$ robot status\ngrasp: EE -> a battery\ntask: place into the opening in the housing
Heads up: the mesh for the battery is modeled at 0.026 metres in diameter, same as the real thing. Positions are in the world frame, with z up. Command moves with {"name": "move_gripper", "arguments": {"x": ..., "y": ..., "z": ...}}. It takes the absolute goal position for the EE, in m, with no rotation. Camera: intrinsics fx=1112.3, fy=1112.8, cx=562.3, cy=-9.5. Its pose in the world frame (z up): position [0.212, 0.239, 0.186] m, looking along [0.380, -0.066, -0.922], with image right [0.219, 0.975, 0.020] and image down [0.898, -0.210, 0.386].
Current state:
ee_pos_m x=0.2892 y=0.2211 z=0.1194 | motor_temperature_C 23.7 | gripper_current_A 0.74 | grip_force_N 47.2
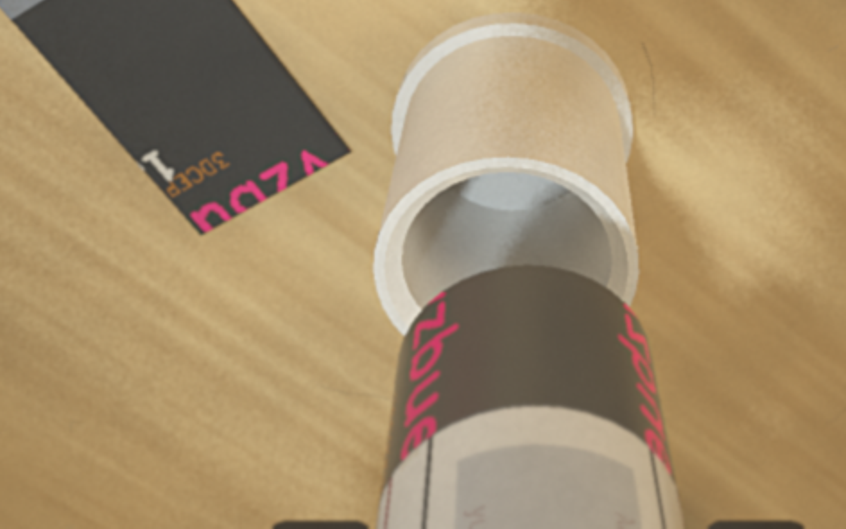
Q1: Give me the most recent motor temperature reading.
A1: 23.7 C
